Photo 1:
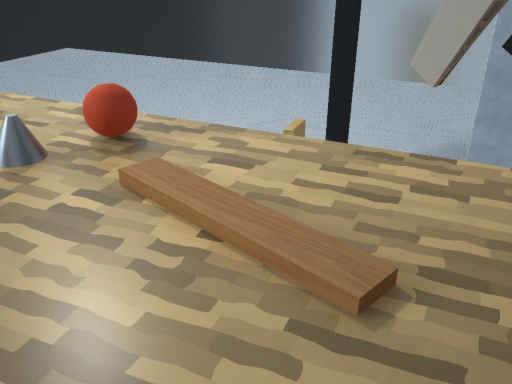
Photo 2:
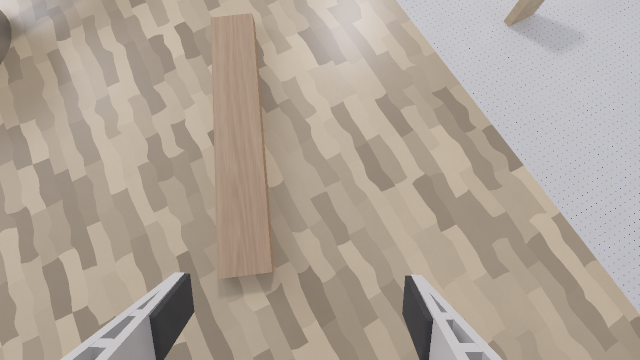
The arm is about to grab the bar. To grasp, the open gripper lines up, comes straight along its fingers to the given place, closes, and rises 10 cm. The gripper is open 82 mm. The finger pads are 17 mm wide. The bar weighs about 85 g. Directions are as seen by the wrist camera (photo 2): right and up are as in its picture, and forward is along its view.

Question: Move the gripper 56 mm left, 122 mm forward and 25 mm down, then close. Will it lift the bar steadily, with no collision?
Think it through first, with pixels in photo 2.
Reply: Open fingertips: [187, 266] and [290, 267]
Their height above the table: 11 mm
Way in: clear.
The fingers overlap it by 6 mm from their tips.
Width at the pads: 43 mm
Once gripped, the pads press on it about 5° from head-on.
Weight: about 85 g
Center of mass: [239, 131]
The pads can hold that.
Answer: Yes

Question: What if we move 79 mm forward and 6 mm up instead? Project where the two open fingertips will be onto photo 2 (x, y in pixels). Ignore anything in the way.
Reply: [243, 237] and [368, 238]

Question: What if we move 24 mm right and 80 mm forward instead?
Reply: [281, 246] and [405, 247]
